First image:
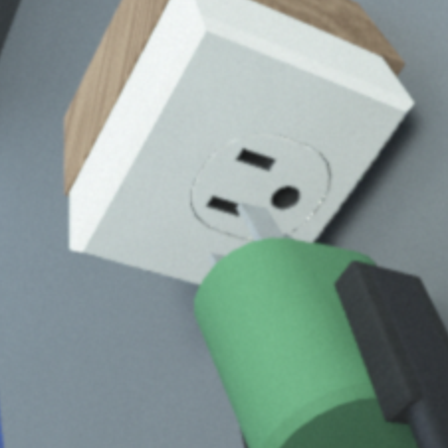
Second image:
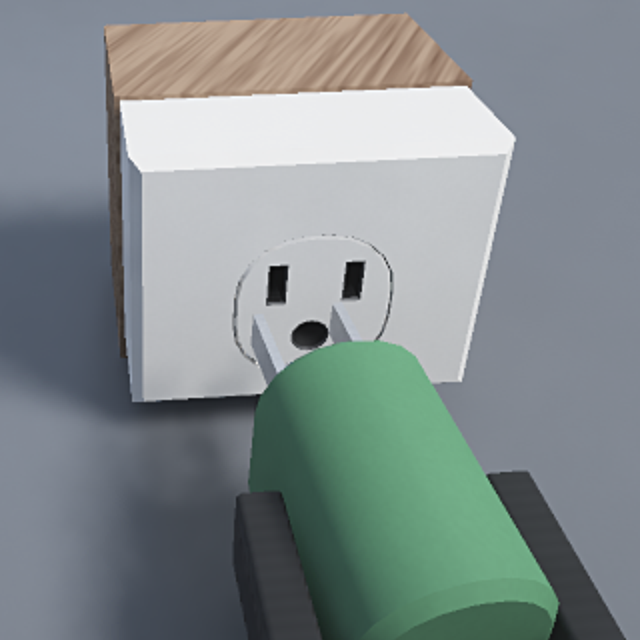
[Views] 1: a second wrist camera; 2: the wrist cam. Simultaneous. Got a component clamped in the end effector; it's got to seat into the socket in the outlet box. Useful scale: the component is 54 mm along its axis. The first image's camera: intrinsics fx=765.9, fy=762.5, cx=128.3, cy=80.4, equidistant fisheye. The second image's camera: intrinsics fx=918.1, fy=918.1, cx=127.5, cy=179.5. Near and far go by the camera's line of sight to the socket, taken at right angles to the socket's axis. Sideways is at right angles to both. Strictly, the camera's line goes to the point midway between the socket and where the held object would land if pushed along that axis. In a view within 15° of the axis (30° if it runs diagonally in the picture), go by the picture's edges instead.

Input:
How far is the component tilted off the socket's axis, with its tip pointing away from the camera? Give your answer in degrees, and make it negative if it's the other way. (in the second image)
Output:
-8

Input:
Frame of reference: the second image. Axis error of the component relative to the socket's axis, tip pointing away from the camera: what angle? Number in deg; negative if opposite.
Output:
-8

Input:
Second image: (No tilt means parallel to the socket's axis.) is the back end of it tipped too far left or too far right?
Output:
right

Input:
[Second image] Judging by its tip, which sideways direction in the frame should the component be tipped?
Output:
Right

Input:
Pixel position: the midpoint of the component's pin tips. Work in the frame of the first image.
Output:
[258, 236]

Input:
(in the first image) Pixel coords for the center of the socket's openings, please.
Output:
[262, 190]

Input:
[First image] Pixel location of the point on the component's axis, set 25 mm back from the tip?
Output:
[305, 321]

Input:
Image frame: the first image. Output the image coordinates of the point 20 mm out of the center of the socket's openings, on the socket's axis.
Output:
[284, 256]

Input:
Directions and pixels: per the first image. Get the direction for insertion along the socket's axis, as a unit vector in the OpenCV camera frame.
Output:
[-0.07, -0.50, 0.86]

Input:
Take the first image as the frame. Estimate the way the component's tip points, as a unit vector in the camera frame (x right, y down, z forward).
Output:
[-0.21, -0.44, 0.87]

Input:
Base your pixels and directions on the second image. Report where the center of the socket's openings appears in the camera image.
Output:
[312, 308]

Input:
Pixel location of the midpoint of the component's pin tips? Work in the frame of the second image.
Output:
[292, 344]

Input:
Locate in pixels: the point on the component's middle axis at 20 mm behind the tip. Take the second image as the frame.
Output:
[337, 446]

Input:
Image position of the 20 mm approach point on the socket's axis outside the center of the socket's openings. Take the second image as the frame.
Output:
[345, 391]

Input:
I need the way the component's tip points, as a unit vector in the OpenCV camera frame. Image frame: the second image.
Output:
[-0.18, -0.58, 0.80]

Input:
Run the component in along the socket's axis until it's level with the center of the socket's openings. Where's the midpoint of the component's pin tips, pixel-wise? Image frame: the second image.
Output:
[280, 310]

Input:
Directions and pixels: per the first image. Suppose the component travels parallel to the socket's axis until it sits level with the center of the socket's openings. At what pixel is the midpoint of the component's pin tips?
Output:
[249, 209]
